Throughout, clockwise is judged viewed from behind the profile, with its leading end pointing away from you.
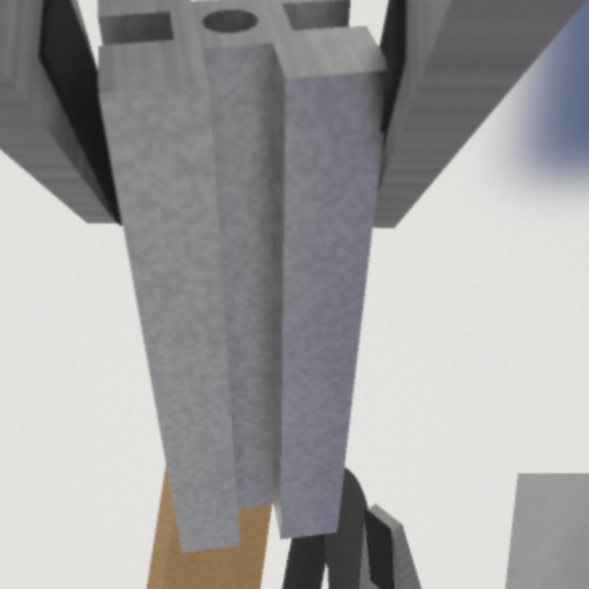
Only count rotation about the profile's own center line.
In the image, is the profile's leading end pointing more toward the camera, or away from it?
away
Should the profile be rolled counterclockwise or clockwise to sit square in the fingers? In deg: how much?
10 deg clockwise
